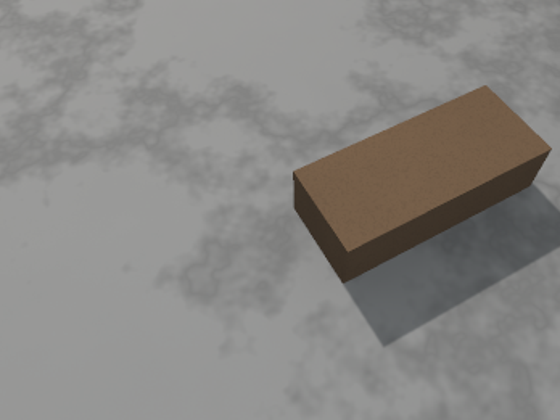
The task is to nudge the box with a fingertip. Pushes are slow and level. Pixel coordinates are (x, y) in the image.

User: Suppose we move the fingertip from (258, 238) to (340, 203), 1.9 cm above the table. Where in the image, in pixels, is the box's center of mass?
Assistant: (418, 179)

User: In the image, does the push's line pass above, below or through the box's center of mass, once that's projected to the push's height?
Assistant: Through it

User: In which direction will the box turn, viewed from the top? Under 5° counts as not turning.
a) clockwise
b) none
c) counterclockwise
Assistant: b
